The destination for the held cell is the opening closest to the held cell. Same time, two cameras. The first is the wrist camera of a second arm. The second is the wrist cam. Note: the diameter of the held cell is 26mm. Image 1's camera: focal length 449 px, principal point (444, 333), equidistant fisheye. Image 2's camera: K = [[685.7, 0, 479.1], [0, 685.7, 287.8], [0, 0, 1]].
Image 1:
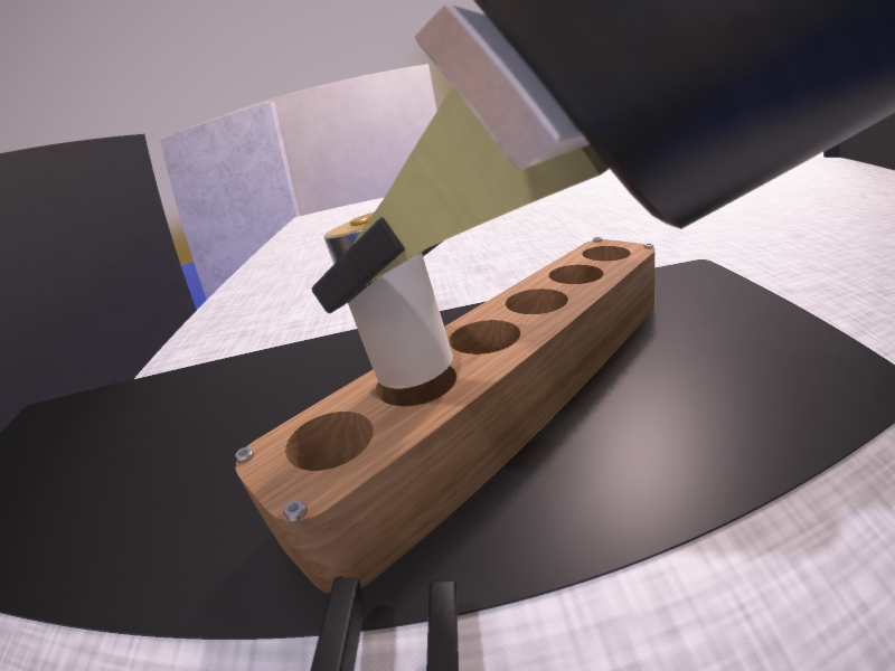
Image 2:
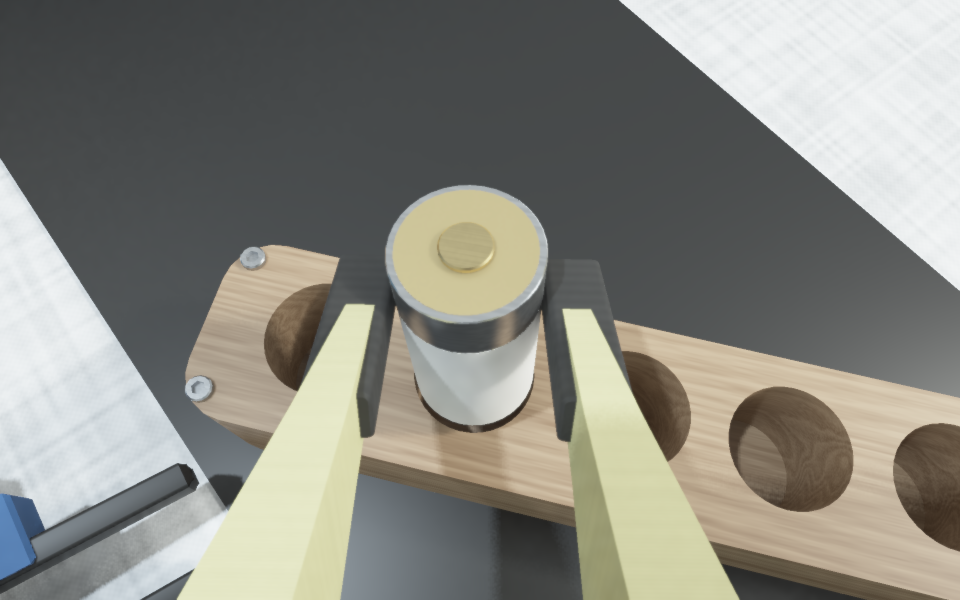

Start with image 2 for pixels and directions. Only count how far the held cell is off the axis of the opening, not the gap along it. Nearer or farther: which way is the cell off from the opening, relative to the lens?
Nearer

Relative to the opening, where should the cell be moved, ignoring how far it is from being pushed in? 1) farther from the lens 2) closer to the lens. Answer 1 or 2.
1

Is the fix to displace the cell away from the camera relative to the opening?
Yes

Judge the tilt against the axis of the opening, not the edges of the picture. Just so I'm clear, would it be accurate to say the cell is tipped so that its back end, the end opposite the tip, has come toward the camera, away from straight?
No

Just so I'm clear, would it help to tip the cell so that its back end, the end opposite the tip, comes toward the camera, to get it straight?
Yes

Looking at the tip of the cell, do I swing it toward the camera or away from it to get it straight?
Away

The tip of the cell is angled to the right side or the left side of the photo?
It is angled to the right side.

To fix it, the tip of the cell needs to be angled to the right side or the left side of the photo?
It needs to be angled to the left side.
